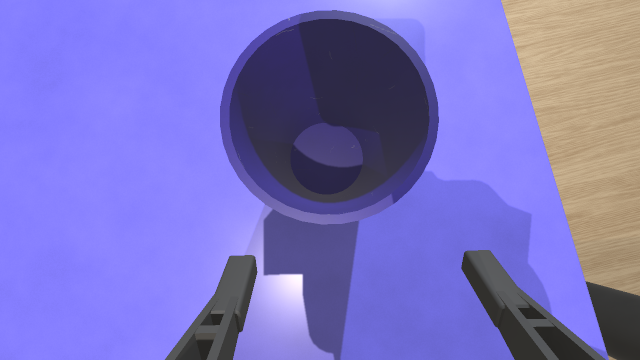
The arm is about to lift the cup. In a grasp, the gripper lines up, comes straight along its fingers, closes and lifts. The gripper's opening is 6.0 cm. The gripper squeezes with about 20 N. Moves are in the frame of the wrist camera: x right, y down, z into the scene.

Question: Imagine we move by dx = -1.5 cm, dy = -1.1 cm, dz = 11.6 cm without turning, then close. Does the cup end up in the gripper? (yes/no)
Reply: no
